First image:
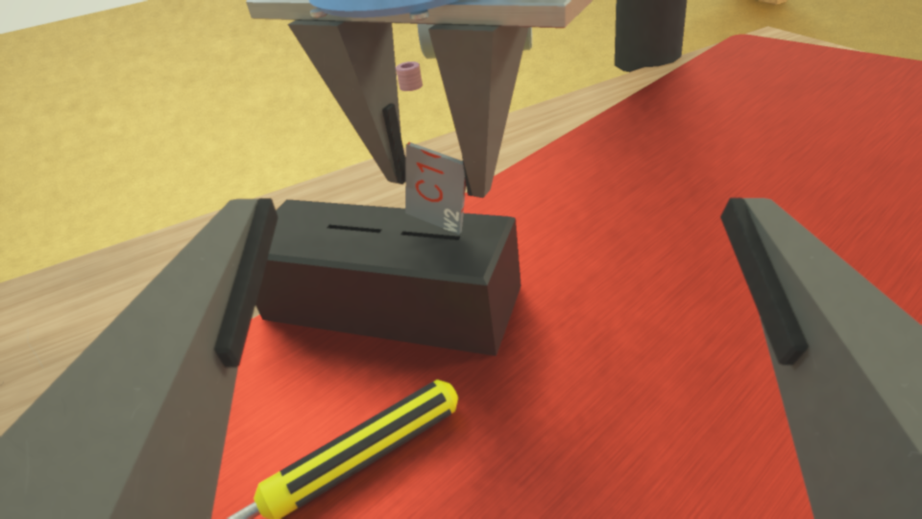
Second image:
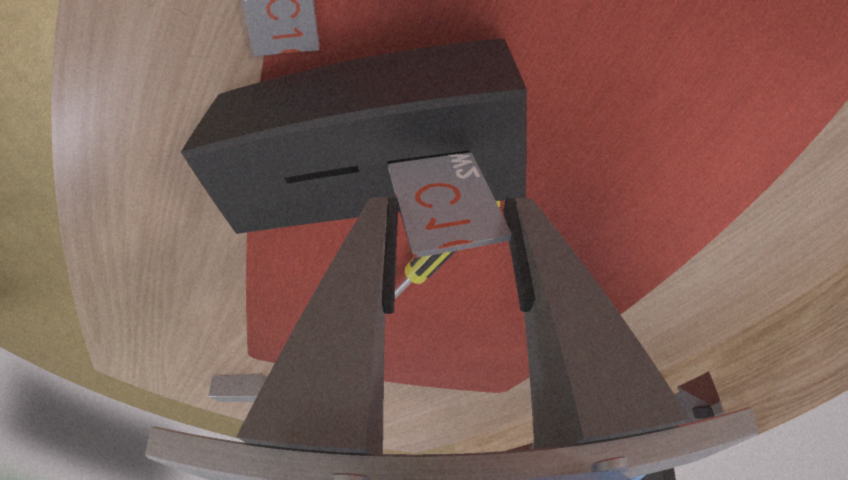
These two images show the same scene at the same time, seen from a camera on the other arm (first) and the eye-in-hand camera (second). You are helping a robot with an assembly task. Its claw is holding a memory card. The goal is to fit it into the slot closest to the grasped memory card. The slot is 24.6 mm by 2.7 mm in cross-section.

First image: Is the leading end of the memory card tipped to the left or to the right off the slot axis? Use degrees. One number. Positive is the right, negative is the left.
-10.2
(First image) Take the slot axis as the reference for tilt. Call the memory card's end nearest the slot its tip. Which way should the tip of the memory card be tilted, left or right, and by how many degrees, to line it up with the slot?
Right, 10.2 degrees
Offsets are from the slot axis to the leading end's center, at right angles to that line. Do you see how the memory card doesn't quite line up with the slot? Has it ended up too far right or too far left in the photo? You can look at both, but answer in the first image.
It's ended up too far right.
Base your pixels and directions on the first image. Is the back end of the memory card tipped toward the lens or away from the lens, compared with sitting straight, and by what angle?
Toward the lens, 7.4°
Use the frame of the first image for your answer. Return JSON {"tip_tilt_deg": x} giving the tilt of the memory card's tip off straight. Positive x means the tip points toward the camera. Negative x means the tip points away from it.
{"tip_tilt_deg": -7.4}
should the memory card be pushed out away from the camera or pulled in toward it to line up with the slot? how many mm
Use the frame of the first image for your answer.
pulled in toward the camera, 2.1 mm
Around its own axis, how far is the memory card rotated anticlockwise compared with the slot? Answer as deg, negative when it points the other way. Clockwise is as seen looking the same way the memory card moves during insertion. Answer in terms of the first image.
-9.6
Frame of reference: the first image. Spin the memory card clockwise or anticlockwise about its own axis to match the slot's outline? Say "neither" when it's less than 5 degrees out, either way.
anticlockwise
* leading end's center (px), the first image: x=433, y=222
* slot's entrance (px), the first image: x=430, y=235
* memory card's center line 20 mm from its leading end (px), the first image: x=435, y=180
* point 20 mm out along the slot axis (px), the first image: x=421, y=191
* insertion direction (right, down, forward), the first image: [0.12, 0.78, 0.61]
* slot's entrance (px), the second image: x=428, y=159
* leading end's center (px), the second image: x=430, y=160
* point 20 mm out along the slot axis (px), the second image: x=429, y=207
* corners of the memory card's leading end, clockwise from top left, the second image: x=388, y=163, x=471, y=152, x=470, y=157, x=388, y=169
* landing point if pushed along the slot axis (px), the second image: x=430, y=151
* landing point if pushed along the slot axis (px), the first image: x=434, y=231
